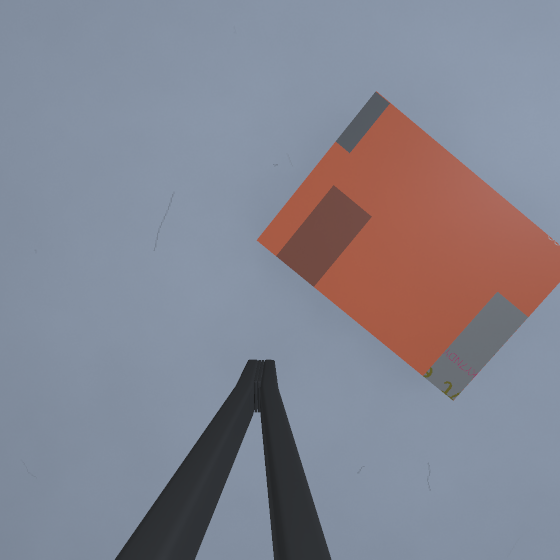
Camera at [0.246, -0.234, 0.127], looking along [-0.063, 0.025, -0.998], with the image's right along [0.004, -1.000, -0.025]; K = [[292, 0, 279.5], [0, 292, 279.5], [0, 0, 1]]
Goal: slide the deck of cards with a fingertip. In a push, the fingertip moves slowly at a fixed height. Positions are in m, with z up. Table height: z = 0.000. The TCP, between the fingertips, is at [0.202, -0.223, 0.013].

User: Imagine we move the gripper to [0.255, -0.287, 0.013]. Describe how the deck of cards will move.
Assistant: It slides along with almost no turn.
